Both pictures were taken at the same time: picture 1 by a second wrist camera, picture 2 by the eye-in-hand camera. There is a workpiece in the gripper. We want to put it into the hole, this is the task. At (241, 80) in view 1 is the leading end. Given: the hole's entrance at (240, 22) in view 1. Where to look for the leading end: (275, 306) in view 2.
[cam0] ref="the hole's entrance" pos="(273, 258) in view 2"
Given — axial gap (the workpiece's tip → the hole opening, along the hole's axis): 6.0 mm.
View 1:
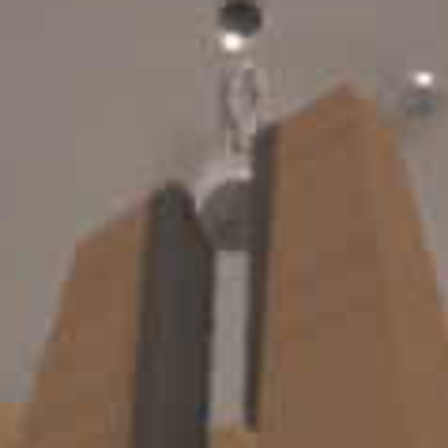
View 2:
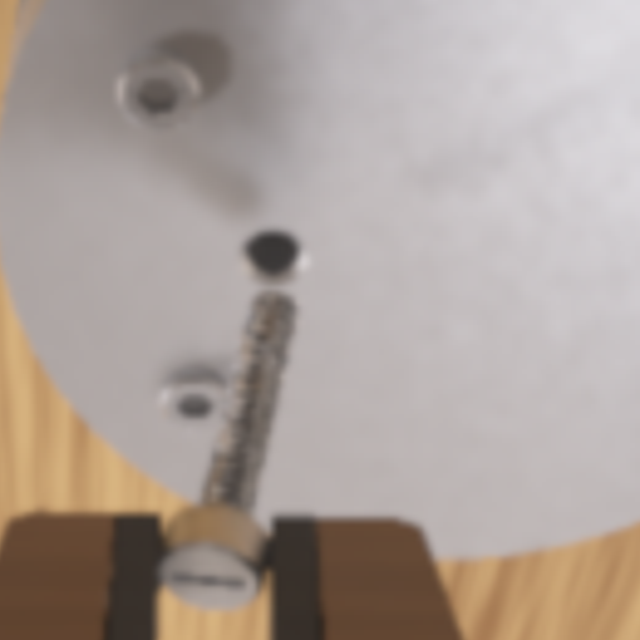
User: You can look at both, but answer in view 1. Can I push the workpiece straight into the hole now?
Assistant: No. Tilt the workpiece's rear end 3° to the left and 11° away from the viewer, pivoting on its leading end. Move the workpiece 0.7 mm to the left and 0.8 mm toward the viewer. Then push it straight in.

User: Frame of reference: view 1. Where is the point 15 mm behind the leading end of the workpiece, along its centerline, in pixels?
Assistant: (241, 176)

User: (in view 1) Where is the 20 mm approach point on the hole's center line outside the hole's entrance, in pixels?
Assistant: (212, 191)

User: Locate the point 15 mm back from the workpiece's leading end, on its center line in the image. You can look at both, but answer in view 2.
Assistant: (228, 500)

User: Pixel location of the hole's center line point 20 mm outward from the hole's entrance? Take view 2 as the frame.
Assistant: (276, 488)

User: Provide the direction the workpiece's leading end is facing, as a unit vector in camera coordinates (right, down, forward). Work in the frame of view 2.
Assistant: [0.18, -0.80, 0.58]

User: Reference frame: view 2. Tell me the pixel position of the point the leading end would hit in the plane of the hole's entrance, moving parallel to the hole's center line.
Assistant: (274, 243)

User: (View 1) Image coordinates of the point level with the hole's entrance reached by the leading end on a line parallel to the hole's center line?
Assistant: (249, 33)
